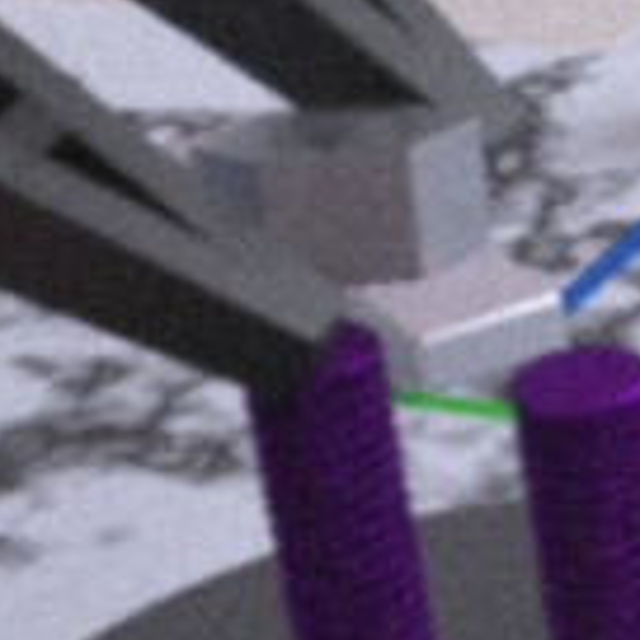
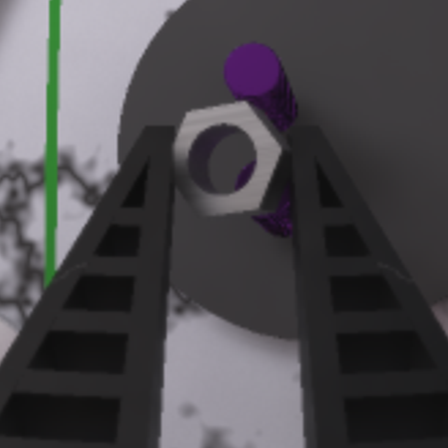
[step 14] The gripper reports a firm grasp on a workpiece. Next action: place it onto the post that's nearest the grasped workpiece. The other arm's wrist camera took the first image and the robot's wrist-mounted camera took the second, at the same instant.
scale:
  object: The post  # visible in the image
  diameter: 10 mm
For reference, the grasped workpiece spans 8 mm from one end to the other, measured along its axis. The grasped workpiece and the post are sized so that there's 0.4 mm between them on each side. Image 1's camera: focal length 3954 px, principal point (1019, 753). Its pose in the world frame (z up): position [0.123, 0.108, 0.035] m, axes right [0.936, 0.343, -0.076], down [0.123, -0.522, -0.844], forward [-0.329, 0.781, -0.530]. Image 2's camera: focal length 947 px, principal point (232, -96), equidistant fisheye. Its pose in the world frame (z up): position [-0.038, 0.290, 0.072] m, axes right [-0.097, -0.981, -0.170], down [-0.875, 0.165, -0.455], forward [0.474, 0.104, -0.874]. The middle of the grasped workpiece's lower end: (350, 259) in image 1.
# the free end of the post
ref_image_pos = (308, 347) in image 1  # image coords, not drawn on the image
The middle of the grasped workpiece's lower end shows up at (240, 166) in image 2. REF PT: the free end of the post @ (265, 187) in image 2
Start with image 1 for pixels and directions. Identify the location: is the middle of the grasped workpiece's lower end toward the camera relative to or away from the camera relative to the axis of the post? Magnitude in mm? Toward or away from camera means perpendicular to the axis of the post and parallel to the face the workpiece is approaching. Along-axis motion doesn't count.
Away, 0.8 mm
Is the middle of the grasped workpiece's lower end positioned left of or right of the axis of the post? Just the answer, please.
Right
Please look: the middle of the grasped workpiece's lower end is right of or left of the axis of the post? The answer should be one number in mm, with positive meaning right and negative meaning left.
3.8
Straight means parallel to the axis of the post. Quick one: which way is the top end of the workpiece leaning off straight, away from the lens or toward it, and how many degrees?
Away from the lens, 10°
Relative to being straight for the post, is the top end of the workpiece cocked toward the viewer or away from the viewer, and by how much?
Away from the viewer, 10°
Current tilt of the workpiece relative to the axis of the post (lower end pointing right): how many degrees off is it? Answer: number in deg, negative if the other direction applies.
-3
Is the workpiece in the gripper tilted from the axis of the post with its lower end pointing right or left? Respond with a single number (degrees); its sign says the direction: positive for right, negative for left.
-3
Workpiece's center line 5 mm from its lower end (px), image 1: (341, 184)
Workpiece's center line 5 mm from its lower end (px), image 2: (229, 162)
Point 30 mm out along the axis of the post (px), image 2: (232, 146)
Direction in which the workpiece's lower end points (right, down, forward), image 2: [0.34, 0.37, 0.87]
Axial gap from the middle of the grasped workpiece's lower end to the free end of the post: 5.3 mm
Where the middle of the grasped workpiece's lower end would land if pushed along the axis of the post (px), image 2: (246, 172)
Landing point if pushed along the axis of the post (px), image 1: (364, 332)
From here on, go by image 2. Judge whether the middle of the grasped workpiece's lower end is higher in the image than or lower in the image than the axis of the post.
Higher
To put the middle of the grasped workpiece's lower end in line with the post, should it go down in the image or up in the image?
Down
